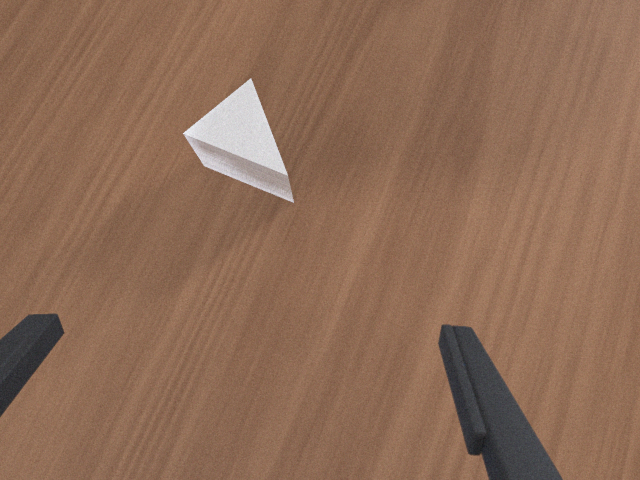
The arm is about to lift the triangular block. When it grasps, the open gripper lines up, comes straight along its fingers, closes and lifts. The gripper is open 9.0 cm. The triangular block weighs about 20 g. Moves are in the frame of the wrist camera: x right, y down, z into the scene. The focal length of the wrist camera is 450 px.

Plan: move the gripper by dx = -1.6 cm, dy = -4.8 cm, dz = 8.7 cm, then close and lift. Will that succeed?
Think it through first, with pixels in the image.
Open fingertips: [139, 175] and [347, 180]
Their height above the table: 0.6 cm
Way in: clear.
The fingers overlap it by 1.5 cm from their tips.
Width at the pads: 1.6 cm
Once gripped, the pads press on it about 25° from head-on.
Weight: about 20 g
Center of mass: [247, 146]
The pads can hold that.
Answer: Yes.

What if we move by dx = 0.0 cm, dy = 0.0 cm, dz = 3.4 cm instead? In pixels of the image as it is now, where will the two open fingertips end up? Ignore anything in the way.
[124, 302] and [410, 310]

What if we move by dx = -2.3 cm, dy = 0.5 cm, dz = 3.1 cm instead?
[45, 319] and [336, 328]

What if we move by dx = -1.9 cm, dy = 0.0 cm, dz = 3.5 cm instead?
[67, 302] and [350, 309]

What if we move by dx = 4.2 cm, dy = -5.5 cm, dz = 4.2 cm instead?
[259, 134] and [533, 138]

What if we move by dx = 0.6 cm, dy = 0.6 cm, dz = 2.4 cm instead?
[131, 328] and [439, 337]

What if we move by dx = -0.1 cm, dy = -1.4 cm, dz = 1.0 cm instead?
[79, 261] and [424, 269]

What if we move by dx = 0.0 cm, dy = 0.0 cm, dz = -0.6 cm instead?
[46, 327] and [446, 339]
